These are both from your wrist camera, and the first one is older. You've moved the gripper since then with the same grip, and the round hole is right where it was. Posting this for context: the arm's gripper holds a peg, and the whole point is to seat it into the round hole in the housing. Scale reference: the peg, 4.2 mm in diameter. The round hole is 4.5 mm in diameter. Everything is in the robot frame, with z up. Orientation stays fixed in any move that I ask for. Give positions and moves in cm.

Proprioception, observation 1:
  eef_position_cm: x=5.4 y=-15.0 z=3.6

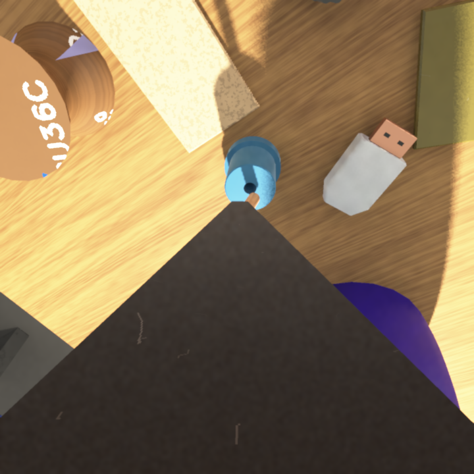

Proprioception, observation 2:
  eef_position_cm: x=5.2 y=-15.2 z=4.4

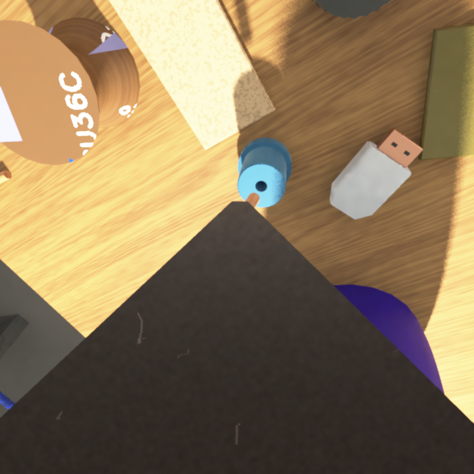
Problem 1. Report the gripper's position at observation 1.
x=5.4 y=-15.0 z=3.6

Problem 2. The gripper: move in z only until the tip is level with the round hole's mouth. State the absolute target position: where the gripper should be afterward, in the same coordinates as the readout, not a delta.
x=5.2 y=-15.2 z=3.4
